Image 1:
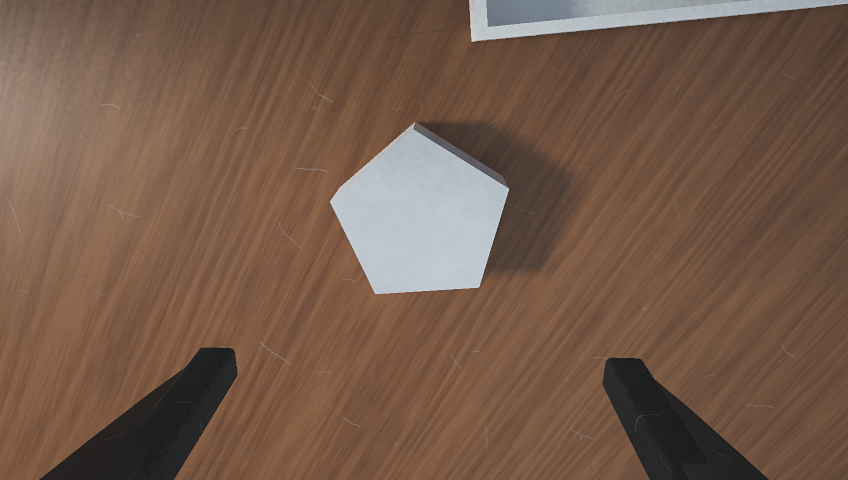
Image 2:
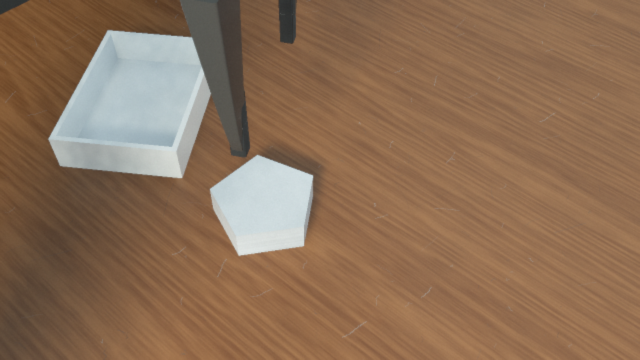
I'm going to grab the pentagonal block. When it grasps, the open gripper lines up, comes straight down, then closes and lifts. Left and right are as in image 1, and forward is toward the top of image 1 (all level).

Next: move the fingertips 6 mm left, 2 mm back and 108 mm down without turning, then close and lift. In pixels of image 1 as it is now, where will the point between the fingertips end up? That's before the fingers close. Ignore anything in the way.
(412, 230)

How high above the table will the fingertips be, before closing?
9 mm

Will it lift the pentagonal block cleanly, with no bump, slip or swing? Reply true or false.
true

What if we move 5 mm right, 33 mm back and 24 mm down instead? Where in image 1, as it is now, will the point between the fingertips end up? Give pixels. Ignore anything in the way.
(437, 413)

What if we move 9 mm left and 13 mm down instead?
(386, 339)

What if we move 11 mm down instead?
(420, 343)

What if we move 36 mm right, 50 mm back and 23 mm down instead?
(535, 462)

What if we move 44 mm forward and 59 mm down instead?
(424, 143)

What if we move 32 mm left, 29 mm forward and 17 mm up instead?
(253, 289)

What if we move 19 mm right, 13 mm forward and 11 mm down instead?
(494, 301)
